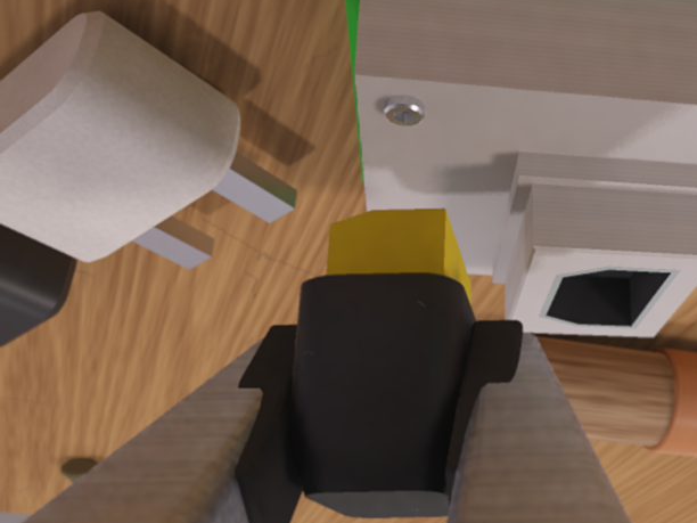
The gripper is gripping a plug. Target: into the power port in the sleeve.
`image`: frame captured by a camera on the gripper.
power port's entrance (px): (602, 299)

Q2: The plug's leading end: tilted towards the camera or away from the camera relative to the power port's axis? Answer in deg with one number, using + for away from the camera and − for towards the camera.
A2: 0

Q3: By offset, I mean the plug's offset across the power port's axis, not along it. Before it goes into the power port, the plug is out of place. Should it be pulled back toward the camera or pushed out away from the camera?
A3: Pushed out

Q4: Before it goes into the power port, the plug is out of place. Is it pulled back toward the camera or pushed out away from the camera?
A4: Pulled back
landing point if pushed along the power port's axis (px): (404, 240)
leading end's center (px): (403, 249)

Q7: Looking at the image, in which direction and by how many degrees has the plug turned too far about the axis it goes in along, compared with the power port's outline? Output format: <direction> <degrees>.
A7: counterclockwise 11

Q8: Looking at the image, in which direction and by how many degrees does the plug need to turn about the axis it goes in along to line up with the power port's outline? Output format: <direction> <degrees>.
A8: clockwise 11
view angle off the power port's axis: 70 degrees
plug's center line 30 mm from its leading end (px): (392, 492)
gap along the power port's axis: 1.2 mm

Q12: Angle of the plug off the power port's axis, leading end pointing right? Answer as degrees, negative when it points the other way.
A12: 0
